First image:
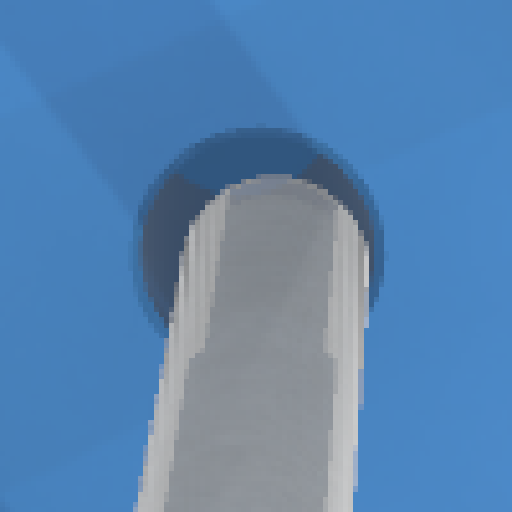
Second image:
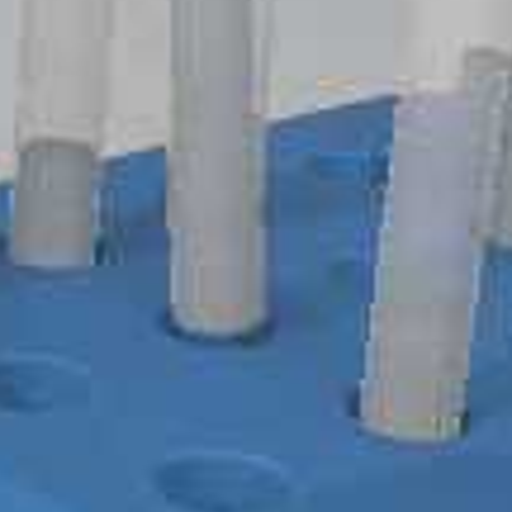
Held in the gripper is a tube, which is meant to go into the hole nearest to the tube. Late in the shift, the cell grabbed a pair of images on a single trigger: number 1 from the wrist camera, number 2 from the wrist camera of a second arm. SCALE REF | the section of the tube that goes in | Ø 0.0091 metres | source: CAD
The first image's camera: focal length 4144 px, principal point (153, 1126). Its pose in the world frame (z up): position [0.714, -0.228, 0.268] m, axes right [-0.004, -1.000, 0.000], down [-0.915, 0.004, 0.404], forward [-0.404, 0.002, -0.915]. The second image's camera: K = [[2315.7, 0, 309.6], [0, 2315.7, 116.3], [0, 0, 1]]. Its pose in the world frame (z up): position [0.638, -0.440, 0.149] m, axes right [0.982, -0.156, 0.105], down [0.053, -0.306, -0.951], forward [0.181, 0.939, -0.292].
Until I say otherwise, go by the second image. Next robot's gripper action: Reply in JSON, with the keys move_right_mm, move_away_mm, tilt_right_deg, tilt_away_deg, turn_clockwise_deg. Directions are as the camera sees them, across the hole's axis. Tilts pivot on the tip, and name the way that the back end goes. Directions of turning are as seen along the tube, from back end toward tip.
{"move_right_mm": 0.0, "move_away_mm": 0.9, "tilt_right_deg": 7, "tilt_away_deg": -3, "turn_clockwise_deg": 0}
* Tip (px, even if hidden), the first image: (276, 260)
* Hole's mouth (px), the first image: (258, 255)
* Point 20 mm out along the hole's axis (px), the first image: (268, 349)
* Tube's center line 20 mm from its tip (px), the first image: (258, 404)
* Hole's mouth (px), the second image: (218, 323)
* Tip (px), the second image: (219, 320)
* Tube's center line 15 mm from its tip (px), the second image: (215, 171)
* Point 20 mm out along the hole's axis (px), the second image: (238, 128)
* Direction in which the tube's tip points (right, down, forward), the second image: [0.02, 0.97, 0.25]
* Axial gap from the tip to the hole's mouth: 0.7 mm
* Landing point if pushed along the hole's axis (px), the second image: (218, 326)
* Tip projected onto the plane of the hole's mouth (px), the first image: (275, 257)

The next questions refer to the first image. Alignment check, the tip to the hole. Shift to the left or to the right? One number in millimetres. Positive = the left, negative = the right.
0.9
